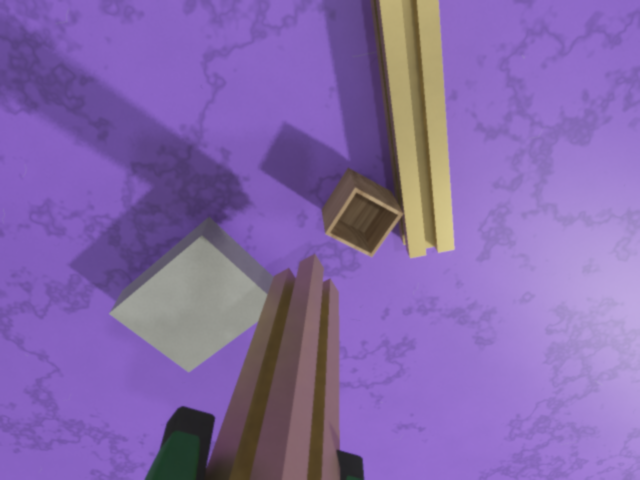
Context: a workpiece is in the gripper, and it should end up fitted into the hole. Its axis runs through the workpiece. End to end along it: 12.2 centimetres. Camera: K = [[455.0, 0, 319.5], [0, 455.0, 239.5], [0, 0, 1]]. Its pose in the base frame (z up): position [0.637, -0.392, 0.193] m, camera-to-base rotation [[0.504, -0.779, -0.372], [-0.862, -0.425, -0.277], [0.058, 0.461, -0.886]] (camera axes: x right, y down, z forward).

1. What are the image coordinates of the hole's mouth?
[363, 224]

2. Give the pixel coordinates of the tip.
[306, 283]

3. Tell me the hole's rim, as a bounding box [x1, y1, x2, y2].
[329, 192, 398, 253]

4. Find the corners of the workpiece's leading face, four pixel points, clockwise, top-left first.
[274, 275], [314, 253], [339, 292], [298, 313]

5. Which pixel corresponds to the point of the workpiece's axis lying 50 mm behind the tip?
[296, 346]

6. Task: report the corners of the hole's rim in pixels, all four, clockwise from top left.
[356, 192], [398, 215], [371, 253], [329, 232]

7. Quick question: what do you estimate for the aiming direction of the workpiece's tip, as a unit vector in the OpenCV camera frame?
[0.04, -0.31, 0.95]

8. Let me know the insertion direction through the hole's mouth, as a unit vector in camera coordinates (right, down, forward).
[-0.06, -0.46, 0.89]

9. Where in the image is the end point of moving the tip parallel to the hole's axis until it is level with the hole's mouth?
[306, 275]

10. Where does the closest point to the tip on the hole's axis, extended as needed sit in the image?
[366, 230]

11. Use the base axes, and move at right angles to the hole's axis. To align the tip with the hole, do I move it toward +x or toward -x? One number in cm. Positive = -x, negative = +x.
-3.31

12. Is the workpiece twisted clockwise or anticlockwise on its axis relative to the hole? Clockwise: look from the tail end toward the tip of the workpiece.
Clockwise

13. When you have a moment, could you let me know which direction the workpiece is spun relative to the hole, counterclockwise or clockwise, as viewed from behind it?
Clockwise

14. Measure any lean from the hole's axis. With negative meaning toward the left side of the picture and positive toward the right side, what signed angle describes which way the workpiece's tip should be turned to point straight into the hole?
-3.8°

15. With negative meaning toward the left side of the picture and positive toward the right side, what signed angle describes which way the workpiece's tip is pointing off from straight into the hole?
+3.8°

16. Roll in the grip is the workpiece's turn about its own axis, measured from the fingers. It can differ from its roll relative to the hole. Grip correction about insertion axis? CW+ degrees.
-30.1°

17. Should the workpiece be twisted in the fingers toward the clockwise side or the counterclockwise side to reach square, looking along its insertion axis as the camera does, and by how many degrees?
the counterclockwise side, 30.1 degrees

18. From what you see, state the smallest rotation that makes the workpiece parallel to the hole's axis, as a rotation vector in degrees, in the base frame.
[10, -6, 0]

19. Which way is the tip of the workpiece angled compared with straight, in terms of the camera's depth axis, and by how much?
Away from the camera, 10.4°

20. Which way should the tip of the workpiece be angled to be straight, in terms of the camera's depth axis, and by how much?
Toward the camera, 10.4°

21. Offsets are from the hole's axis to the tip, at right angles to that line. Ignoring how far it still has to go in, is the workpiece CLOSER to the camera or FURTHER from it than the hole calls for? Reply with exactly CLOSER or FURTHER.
FURTHER

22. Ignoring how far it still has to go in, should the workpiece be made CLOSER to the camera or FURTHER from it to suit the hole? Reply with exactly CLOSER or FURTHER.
CLOSER

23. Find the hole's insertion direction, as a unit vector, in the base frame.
[0.00, 0.00, -1.00]
